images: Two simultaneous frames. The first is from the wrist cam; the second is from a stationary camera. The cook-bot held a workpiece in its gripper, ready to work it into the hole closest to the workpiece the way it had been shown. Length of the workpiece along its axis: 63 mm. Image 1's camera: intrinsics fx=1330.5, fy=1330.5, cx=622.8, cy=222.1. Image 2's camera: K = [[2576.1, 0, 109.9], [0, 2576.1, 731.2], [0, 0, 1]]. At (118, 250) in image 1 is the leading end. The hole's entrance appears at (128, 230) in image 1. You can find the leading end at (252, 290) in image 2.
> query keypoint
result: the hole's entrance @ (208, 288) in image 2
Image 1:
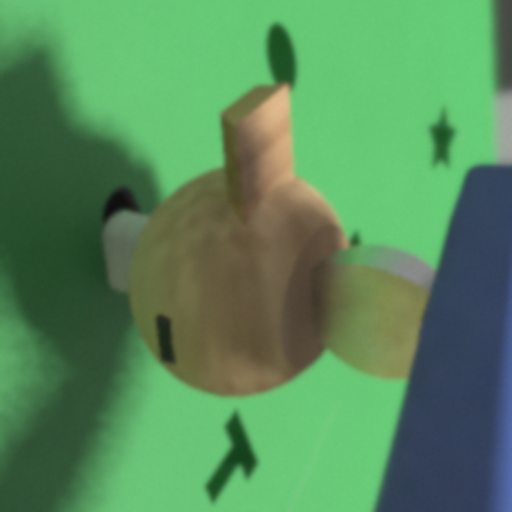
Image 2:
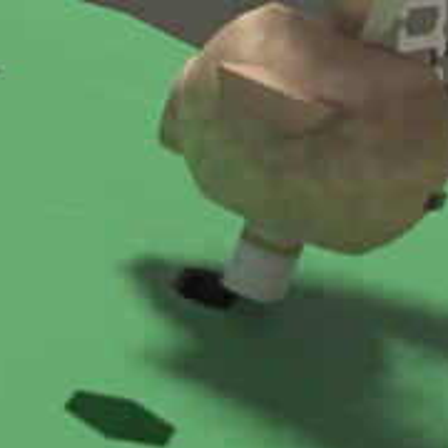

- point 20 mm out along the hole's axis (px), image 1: (311, 245)
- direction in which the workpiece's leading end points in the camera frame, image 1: [-0.96, -0.20, 0.20]
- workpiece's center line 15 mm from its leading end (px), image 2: (325, 108)
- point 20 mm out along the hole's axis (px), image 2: (294, 46)
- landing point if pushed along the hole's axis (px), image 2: (247, 304)
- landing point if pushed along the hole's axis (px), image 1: (108, 249)

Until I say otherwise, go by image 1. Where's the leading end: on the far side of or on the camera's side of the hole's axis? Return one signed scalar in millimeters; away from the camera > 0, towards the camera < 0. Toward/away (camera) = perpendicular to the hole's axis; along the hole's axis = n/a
-2.7

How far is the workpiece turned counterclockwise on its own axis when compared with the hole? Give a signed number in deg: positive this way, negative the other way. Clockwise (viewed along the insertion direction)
-9

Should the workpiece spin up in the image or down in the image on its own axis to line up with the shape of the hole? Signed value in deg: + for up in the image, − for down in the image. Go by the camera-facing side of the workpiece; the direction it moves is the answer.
-9

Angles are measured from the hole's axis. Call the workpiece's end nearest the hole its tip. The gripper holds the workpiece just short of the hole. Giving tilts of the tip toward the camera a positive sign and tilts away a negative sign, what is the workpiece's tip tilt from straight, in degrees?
+5°

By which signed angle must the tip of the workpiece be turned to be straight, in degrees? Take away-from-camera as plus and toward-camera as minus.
+5°

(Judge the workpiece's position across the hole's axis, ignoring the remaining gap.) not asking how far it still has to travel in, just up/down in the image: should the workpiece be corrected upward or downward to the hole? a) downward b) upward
b

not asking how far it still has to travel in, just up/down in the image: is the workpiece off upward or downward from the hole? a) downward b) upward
a
